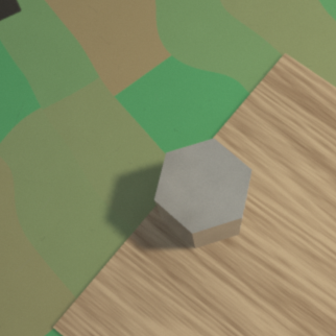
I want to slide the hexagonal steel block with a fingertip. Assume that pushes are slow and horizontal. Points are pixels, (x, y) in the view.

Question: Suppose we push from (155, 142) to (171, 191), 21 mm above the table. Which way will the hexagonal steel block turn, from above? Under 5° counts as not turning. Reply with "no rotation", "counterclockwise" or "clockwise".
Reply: counterclockwise
